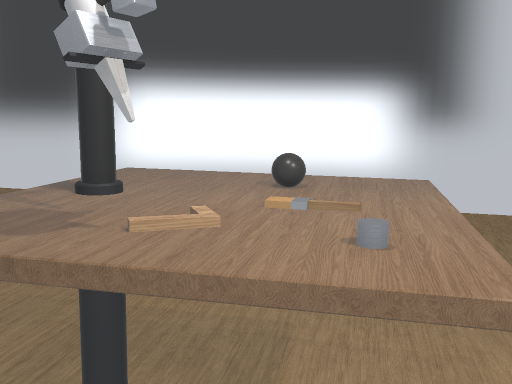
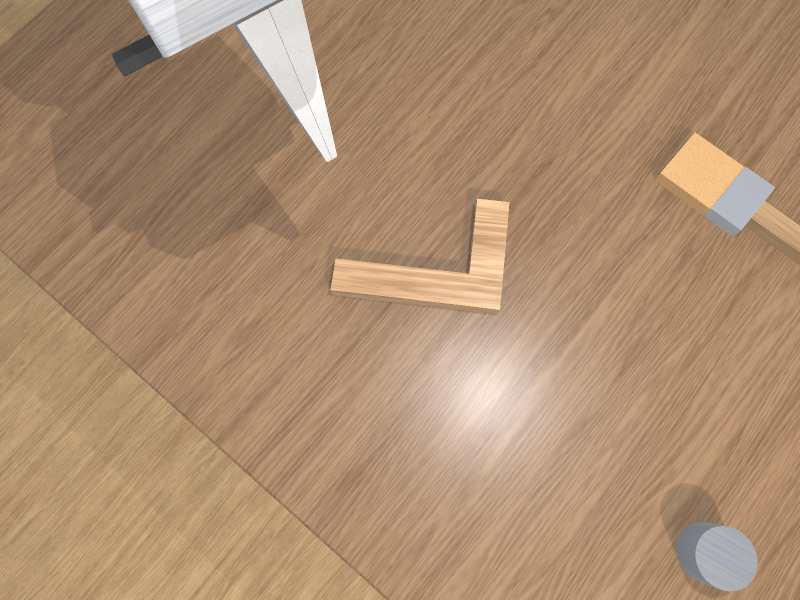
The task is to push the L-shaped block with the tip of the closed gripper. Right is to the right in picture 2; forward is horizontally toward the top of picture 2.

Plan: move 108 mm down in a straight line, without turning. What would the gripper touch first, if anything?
Nothing
